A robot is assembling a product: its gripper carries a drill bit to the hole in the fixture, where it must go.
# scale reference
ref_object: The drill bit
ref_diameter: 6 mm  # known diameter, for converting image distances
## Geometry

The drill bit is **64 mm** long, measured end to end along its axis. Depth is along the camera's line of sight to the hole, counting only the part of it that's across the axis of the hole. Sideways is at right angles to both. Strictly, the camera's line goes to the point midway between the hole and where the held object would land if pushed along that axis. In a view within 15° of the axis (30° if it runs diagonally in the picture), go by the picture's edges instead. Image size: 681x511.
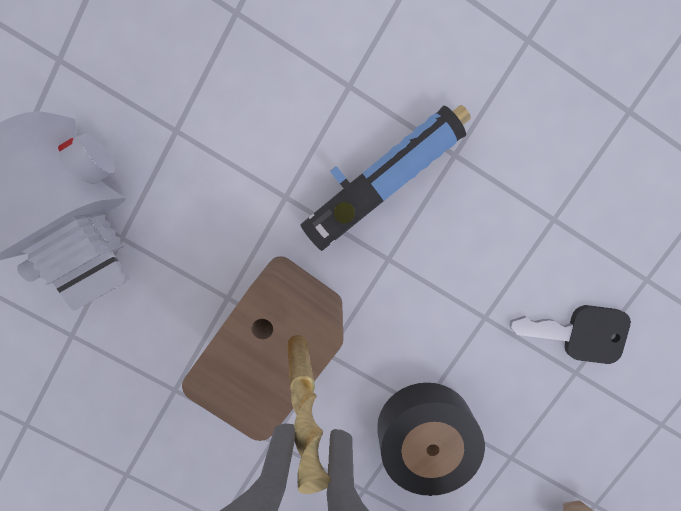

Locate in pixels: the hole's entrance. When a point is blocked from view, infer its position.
(262, 329)
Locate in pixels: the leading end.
(297, 343)
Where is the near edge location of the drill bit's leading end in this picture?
(299, 336)
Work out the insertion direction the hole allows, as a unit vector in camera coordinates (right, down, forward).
[-0.01, -0.22, 0.98]
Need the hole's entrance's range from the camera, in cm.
15.3 cm
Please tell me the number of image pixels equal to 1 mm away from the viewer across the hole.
2.9
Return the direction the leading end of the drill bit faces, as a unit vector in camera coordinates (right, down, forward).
[-0.15, -0.24, 0.96]
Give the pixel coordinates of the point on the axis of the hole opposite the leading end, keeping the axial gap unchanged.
(256, 340)
